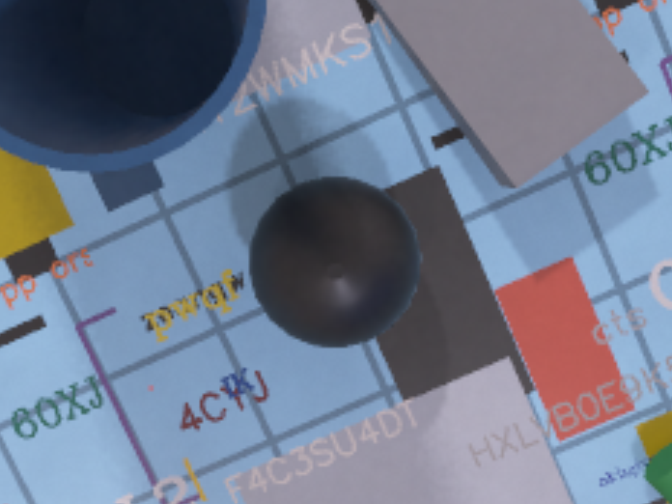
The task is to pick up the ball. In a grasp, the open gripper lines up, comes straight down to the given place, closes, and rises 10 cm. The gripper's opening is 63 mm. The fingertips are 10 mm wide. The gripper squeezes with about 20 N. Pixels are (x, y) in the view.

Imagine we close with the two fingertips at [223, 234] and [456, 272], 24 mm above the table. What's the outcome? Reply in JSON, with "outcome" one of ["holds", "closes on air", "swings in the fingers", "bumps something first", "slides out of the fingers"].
{"outcome": "holds"}
